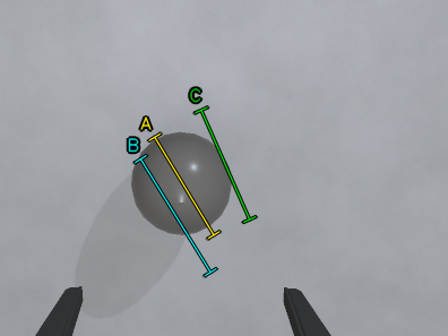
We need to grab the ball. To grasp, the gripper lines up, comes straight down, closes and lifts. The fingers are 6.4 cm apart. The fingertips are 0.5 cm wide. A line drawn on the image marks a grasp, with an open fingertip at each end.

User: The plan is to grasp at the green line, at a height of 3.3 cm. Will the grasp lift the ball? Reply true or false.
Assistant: false
